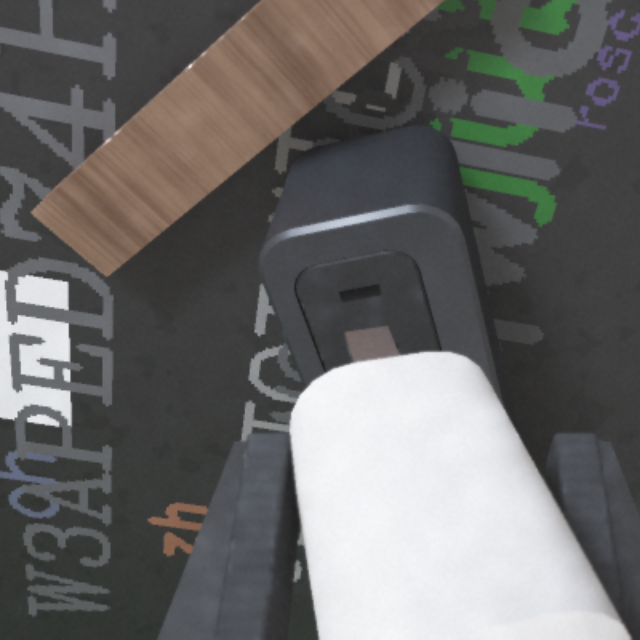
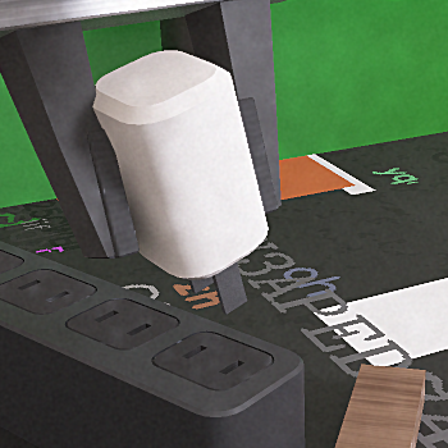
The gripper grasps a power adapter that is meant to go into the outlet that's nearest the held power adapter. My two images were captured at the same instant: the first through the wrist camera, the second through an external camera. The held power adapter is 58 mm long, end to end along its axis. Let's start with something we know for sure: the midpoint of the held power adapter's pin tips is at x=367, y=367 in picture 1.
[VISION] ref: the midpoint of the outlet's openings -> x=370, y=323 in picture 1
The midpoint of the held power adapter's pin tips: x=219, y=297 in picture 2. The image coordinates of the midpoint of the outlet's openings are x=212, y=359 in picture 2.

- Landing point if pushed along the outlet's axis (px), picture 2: x=223, y=370
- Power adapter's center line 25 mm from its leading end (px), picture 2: x=194, y=210
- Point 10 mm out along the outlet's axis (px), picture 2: x=210, y=324
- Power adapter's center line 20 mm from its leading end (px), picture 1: x=397, y=458
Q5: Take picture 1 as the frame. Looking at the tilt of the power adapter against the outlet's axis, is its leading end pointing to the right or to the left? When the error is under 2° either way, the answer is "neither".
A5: Left
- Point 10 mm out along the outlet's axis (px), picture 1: x=366, y=358
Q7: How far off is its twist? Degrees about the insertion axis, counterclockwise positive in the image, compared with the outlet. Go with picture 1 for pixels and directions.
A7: -13
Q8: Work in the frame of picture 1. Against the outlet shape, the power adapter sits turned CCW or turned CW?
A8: CW
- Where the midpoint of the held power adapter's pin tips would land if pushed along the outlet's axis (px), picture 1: x=374, y=293
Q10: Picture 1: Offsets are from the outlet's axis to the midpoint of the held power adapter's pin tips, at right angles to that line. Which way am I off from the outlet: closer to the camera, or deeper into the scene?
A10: Closer to the camera.
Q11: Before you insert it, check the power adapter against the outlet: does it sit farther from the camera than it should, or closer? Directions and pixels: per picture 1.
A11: Closer
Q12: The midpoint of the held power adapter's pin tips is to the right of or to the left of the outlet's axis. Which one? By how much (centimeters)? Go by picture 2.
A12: 0.25 cm right
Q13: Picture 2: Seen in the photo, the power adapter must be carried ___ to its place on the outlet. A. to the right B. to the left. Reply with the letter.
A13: B
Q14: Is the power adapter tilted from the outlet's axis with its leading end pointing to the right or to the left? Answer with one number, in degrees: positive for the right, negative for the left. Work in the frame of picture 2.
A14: 11
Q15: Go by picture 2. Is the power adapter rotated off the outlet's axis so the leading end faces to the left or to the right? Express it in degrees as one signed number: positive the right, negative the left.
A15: 11
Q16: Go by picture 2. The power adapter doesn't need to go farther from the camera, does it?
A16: Yes, it does.
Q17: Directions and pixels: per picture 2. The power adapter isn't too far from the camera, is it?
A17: No, it isn't.
